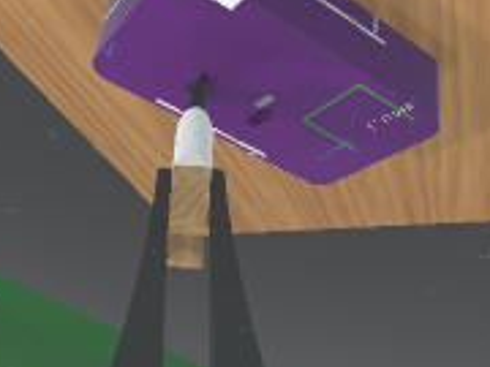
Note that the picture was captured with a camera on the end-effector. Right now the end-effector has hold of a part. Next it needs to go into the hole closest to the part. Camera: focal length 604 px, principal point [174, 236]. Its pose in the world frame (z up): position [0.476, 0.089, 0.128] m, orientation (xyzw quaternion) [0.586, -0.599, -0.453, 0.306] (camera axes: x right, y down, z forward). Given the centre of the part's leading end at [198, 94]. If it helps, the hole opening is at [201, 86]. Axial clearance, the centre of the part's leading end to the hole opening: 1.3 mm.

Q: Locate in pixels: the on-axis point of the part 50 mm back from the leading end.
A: [186, 241]
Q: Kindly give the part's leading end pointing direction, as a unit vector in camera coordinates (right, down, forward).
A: [0.08, -0.82, 0.57]
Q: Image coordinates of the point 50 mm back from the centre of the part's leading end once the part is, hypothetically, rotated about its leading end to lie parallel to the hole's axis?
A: [168, 258]
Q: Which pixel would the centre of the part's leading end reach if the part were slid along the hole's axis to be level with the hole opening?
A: [198, 91]
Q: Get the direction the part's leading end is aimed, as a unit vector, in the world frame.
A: [-0.18, 0.11, -0.98]
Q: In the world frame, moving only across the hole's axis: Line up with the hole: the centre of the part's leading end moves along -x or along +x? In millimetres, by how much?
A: +x, 2.3 mm
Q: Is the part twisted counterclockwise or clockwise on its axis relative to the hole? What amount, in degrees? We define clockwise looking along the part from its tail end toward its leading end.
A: Unclear from this view: probably between 16° counterclockwise and 48° counterclockwise. A closer look or another angle would help.
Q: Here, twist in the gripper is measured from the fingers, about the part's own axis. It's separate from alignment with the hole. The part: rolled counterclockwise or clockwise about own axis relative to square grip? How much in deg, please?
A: Unclear from this view: probably between 8° clockwise and 25° counterclockwise. A closer look or another angle would help.
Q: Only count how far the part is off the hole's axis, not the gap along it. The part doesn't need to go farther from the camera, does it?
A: No, it doesn't.
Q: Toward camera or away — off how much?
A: 2.5 mm away from the camera.
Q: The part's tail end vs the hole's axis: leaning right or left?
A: right
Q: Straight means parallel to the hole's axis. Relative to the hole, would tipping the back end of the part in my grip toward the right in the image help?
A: No
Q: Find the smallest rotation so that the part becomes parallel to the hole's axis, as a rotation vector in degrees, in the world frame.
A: [-6, -10, 0]
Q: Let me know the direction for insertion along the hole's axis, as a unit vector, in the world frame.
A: [0.00, 0.00, -1.00]
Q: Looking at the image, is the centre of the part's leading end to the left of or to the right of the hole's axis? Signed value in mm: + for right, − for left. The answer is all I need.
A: -0.6
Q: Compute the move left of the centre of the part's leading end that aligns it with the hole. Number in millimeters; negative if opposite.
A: -0.6
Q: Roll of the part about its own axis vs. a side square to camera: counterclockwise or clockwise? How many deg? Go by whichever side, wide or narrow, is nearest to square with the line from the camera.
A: Unclear from this view: somewhere between 12° clockwise and 21° counterclockwise. I'd look again from closer, or from another side.
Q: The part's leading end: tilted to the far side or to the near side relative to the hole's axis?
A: far side
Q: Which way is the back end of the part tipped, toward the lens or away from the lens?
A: Toward the lens
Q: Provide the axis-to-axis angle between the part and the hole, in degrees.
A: 12°
